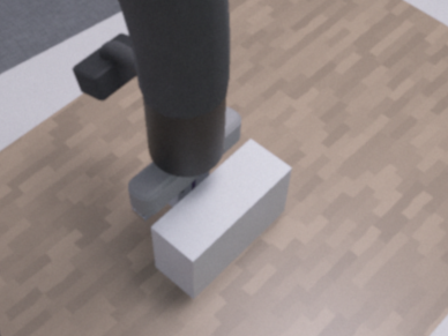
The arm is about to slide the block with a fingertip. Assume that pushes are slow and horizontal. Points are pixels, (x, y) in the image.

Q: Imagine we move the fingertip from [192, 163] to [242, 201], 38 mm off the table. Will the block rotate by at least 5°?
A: Yes.
